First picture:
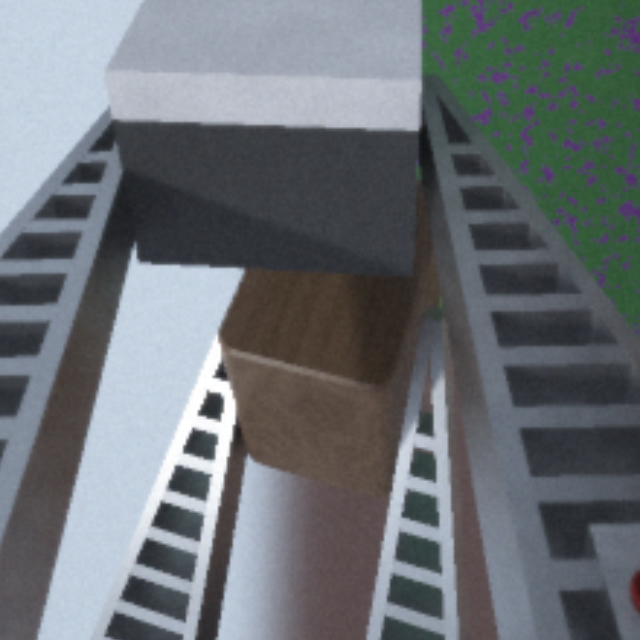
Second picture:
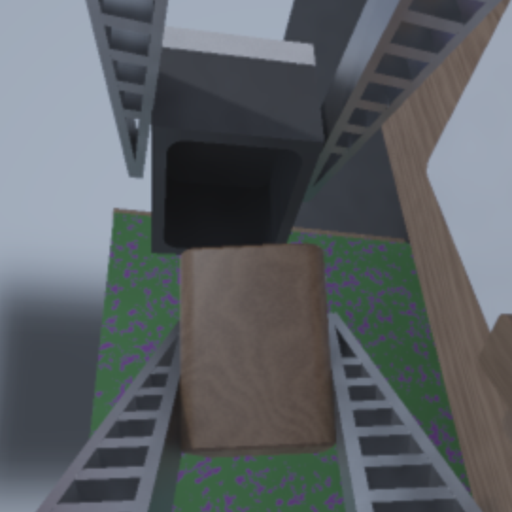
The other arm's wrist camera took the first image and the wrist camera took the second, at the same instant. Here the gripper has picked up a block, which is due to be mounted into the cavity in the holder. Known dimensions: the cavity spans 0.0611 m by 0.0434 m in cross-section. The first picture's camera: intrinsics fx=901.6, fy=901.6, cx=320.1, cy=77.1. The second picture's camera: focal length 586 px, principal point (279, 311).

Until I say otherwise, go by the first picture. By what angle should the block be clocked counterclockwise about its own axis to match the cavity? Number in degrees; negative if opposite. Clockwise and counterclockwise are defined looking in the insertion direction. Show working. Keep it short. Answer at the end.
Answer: Across its leading end, its midline runs from (259, 241) to (420, 277)
Matched to the cavity, that would run from (255, 256) to (422, 262)
So it's rolled about 13° counterclockwise
Answer: -13

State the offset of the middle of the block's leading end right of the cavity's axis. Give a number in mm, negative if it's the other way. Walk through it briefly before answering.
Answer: Leading end at (338, 259), cavity at (295, 156)
Gap along the axis ≈ 29.8 mm
Pushed straight in, it lands at (336, 160)
Its miss has a component of 40.8 px right
Scale that way ≈ 4.5 px/mm
Offset = 40.8 / 4.5 = 9.1 mm
Answer: 9.1

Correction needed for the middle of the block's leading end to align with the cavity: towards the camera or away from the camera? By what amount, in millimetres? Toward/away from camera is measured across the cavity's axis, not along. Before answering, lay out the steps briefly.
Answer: The first picture: leading end at (338, 259), cavity at (295, 156)
The second picture: leading end at (256, 277), cavity at (227, 204)
Let g be the gap along the axis, d the offset away from the first picture's camera, and s the offset to the right in the first picture
s ≈ 9.1 mm
In the first picture it looks 24.9 mm out along the axis: 0.79 g - 0.61 d + 0.02 s = 24.9
In the second picture it looks 24.2 mm out along the axis: 0.8 g + 0.58 d + 0.14 s = 24.2
Solving: g = 29.9 mm, d = -1.8 mm
Answer: 1.8 mm away

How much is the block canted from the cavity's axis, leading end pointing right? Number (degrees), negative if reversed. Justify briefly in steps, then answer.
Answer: Leading end at (338, 259)
50 mm back along its center line: (346, 366)
If it were straight, that would be at (340, 396)
The difference has a component of 7.9 px right
At about 3.67 px/mm, that's 7.9 / 3.67 = 2.2 mm
Its rear end leans asin(2.2 / 50) = 3° that way, so its leading end points left
Answer: -3

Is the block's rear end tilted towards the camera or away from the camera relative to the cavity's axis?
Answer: Away

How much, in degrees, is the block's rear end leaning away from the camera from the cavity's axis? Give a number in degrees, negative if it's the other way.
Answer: 10

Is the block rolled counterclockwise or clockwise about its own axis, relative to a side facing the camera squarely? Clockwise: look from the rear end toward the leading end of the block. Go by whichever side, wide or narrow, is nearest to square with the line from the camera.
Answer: Counterclockwise

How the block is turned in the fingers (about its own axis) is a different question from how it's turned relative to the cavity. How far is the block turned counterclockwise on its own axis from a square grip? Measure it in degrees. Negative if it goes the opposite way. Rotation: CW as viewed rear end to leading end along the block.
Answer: 0

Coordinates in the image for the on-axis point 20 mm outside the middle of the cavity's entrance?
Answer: (298, 224)

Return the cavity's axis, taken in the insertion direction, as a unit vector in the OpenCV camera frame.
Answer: [-0.02, -0.84, -0.54]

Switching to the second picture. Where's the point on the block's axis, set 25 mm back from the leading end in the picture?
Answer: (259, 351)

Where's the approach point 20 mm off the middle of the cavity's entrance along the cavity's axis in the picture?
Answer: (228, 252)

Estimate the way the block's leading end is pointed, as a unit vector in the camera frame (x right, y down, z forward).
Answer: [-0.04, -0.96, 0.27]

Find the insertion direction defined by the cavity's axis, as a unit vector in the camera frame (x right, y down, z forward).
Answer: [-0.06, -0.90, 0.44]

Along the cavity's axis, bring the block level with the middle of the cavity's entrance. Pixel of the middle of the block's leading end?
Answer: (253, 205)
